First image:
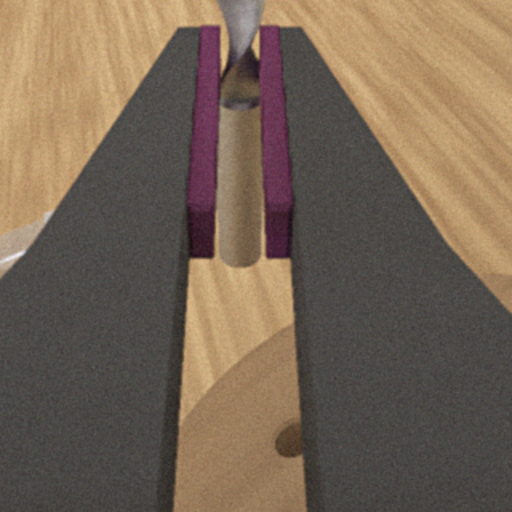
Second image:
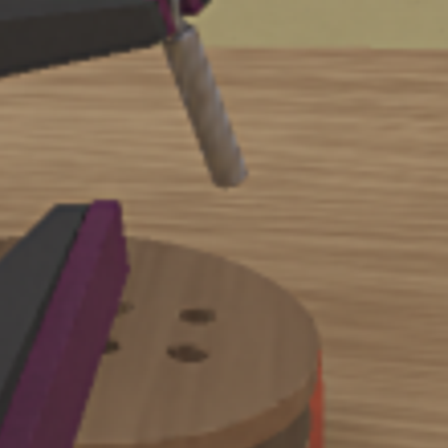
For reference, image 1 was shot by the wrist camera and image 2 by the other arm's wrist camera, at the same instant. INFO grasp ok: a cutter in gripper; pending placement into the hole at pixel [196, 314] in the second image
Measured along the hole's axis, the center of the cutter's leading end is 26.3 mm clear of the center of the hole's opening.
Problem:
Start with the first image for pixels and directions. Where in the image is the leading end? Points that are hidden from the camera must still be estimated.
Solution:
[240, 255]
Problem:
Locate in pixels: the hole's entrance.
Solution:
[294, 437]
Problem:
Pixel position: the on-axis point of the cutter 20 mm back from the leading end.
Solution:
[240, 137]
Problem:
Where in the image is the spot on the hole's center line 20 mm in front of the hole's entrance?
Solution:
[241, 325]
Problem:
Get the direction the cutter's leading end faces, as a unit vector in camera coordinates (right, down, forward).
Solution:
[0.00, 0.83, 0.55]
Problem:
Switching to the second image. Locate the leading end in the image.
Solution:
[231, 180]
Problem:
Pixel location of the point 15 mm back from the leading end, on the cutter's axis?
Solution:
[201, 98]
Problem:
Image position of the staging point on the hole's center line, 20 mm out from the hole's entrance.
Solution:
[205, 203]
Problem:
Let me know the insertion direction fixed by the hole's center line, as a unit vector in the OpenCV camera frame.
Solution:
[-0.14, 0.91, 0.39]
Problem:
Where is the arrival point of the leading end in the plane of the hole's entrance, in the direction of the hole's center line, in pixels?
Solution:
[217, 330]
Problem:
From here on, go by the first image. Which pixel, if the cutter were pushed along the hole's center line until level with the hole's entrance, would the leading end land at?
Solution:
[305, 400]
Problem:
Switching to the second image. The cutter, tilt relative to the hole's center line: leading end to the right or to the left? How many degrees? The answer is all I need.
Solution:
23 degrees right
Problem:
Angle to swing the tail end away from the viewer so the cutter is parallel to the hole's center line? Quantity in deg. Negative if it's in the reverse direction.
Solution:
10
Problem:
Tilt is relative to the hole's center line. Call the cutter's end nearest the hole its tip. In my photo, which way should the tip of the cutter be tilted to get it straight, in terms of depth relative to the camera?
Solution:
Toward the camera
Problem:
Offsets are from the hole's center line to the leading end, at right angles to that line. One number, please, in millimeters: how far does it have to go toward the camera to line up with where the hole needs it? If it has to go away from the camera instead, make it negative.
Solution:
-5 mm
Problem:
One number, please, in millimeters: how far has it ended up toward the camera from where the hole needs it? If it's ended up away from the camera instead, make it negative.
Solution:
+5 mm
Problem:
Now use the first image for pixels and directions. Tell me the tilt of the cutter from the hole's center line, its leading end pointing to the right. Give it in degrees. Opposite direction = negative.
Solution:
-17
